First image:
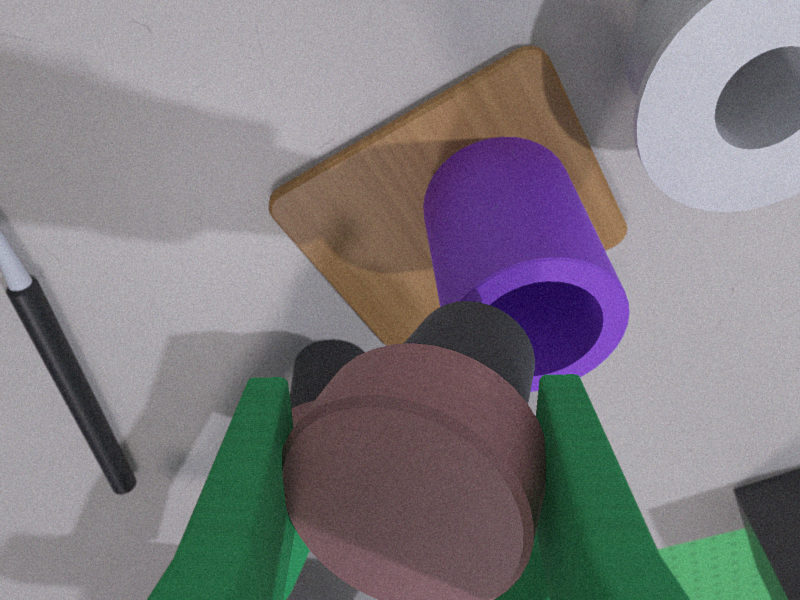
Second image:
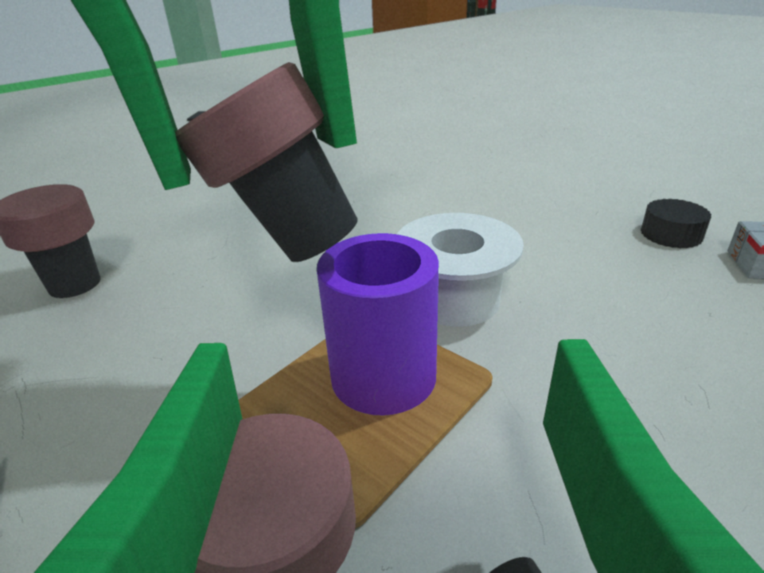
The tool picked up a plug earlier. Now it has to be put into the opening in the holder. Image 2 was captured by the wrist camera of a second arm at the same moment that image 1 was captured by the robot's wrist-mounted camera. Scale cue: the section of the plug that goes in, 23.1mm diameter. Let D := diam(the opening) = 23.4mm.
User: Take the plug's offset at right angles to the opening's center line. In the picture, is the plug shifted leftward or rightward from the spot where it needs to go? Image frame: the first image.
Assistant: It's shifted leftward.
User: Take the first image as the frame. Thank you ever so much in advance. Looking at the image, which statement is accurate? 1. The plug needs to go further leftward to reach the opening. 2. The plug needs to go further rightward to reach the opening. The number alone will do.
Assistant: 2
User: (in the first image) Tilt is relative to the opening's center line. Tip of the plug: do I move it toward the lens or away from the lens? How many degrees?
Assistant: Toward the lens, 21°
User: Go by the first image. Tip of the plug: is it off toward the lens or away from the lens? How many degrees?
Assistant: Away from the lens, 21°
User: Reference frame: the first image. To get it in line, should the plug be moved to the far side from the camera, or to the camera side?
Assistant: To the far side from the camera, 6.6 mm.
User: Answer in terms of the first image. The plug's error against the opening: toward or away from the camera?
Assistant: Toward
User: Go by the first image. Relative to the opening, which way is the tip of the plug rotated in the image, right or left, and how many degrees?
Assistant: Right, 18 degrees
